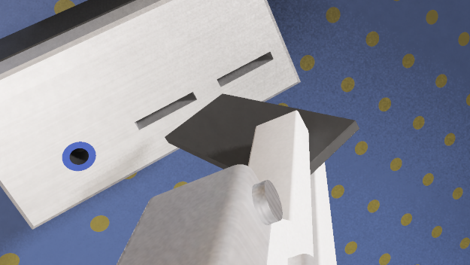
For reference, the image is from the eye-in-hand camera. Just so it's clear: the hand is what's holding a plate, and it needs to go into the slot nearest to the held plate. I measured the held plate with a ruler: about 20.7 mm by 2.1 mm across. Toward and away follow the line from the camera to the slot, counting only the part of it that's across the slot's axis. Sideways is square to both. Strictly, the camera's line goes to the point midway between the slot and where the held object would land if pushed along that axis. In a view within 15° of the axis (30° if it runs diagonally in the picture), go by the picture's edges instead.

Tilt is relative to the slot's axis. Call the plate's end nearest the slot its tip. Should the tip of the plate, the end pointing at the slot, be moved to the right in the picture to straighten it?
Yes
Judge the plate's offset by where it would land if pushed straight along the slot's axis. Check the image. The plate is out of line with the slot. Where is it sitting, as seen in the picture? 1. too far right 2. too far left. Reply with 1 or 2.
1
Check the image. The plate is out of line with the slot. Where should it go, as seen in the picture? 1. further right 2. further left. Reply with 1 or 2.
2
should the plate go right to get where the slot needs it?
no
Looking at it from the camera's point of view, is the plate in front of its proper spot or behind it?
front
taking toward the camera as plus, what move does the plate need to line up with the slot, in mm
-5.9 mm
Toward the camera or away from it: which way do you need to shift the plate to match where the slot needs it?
Away
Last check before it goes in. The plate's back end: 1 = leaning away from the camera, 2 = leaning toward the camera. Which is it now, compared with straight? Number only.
2
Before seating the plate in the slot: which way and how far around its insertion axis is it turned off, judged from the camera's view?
counterclockwise 4.0°
